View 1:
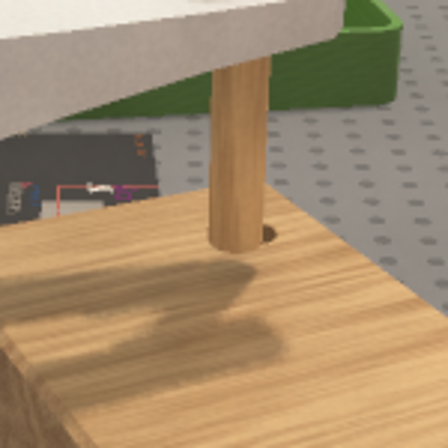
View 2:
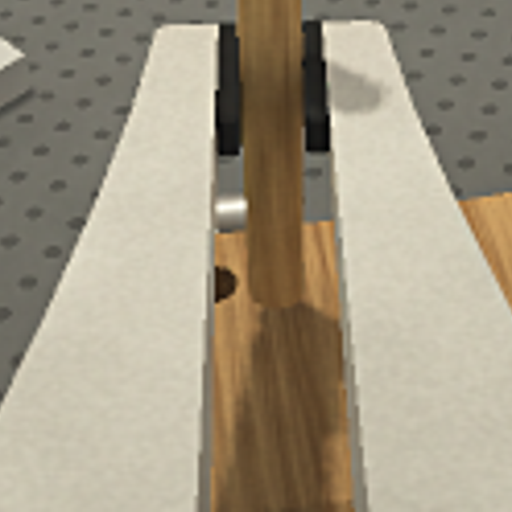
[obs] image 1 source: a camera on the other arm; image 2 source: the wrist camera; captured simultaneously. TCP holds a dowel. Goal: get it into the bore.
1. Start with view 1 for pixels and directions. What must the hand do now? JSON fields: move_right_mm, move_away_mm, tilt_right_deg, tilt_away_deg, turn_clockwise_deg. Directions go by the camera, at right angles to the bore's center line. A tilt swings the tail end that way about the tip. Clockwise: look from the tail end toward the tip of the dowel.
{"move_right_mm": 1.7, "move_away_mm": 10.1, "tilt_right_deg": 1, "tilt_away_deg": 5, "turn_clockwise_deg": 0}

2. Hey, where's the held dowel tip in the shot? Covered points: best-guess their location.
[235, 239]

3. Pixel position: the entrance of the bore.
[249, 232]

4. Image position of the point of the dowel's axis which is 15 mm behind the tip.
[238, 126]

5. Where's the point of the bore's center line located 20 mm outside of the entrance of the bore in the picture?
[256, 82]

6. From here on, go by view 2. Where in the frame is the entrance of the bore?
[209, 283]

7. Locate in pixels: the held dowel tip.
[276, 289]

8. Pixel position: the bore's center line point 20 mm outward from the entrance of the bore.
[188, 159]

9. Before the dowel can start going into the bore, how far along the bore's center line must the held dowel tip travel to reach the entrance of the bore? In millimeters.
3.8 mm

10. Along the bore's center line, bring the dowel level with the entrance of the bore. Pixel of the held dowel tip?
[279, 311]

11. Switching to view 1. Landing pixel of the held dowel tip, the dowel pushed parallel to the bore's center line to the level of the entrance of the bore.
[233, 267]
